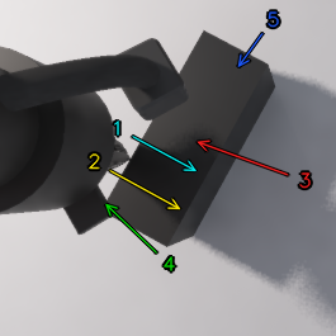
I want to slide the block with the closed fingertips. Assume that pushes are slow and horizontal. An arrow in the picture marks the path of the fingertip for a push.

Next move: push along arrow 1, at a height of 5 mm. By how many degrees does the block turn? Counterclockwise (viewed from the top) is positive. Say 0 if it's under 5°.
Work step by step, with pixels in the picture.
The push goes from (132, 136) to (195, 170).
In the picture, it goes mostly right.
The center of mass is at (198, 141). Projected to the push's height, it's at (207, 145).
The push's line passes below the center of mass.
Pushing right, below the center of mass, turns it counterclockwise.
Answer: 35
